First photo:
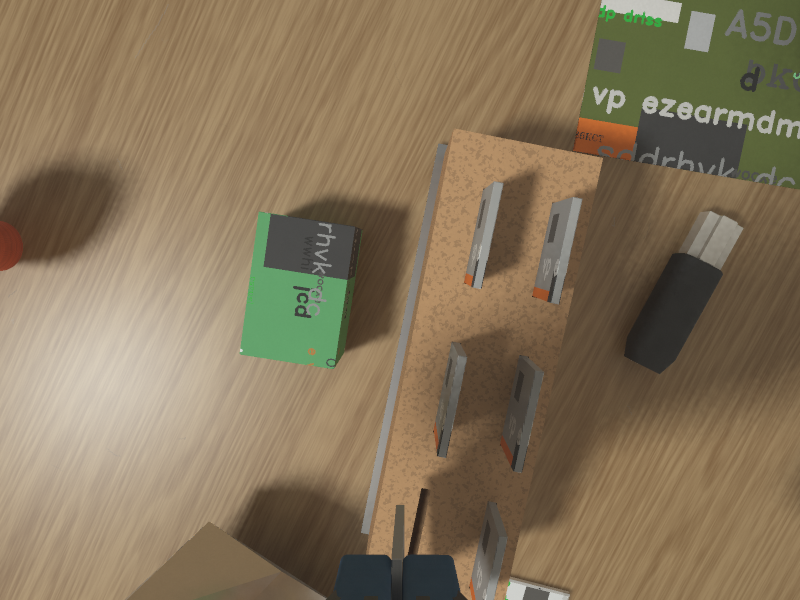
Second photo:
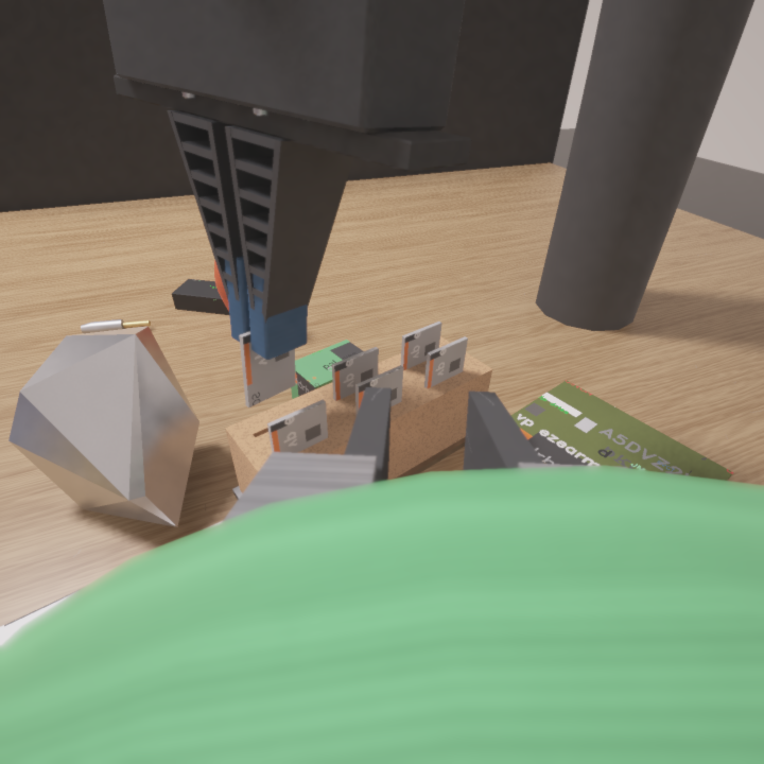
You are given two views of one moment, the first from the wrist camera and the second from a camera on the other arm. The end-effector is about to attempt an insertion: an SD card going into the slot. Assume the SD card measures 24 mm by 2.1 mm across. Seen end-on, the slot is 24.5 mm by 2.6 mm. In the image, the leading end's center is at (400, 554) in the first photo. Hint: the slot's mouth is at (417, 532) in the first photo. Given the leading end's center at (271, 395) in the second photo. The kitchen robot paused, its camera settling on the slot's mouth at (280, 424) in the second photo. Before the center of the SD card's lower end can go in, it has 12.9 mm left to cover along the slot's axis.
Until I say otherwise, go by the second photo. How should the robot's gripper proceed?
Tilt the SD card's back end 4.2° left and 3.3° to the near side, pivoting on its leading end. Twist it 10.9° clockwise, as seen from its back end. Shift the SD card 0.0017 m right and 0.0040 m to the near side. Then slide it straight in.
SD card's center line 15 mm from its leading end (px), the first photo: (398, 581)
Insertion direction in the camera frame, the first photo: [0.02, -0.08, 1.00]
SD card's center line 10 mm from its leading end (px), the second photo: (270, 375)
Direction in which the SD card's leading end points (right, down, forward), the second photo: [-0.08, 0.83, 0.54]
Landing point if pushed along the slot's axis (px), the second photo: (275, 418)
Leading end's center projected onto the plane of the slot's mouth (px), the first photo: (400, 529)
